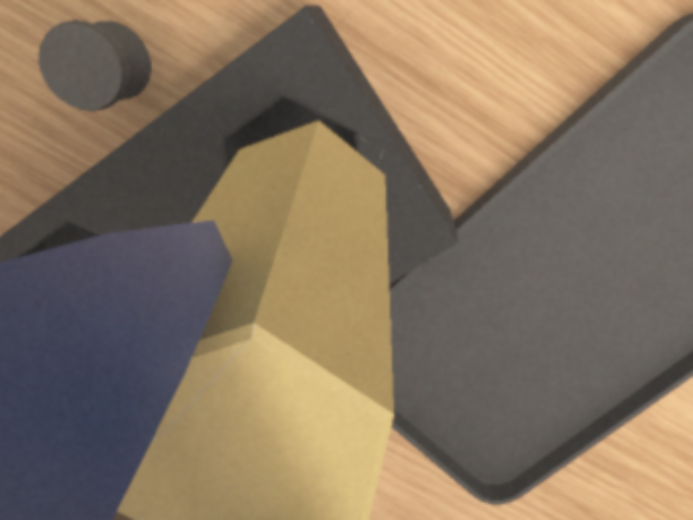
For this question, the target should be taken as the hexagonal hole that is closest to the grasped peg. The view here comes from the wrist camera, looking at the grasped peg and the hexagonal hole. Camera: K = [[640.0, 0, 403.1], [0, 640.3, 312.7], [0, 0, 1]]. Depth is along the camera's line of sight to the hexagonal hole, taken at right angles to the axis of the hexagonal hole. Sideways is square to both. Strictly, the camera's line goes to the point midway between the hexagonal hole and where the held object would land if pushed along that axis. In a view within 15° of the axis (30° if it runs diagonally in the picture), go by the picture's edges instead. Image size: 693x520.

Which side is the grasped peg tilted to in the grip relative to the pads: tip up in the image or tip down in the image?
up
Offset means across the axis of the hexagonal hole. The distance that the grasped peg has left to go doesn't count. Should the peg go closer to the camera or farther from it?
Farther
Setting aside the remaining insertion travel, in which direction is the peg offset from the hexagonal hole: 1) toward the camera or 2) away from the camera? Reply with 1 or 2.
1
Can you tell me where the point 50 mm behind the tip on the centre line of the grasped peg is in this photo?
(284, 295)
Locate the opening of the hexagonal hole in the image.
(293, 175)
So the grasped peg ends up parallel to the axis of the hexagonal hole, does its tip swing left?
no
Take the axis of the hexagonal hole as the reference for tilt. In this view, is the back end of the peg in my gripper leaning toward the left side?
No
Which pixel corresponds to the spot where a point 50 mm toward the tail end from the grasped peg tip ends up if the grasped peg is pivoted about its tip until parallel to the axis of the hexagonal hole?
(274, 275)
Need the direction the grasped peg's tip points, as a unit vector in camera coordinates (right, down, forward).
[-0.04, -0.50, 0.86]
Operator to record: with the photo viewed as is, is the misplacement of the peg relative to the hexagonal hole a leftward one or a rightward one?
Rightward
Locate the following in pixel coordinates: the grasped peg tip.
(308, 200)
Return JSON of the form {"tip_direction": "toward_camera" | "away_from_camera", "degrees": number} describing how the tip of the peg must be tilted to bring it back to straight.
{"tip_direction": "away_from_camera", "degrees": 3}
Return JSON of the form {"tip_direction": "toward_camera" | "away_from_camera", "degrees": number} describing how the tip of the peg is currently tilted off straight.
{"tip_direction": "toward_camera", "degrees": 3}
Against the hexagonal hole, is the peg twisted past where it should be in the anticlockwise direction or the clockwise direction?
clockwise
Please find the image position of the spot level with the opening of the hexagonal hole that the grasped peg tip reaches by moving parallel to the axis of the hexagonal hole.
(322, 170)
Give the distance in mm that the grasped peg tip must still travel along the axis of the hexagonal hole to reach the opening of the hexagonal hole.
32.3 mm
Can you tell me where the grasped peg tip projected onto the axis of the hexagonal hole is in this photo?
(274, 205)
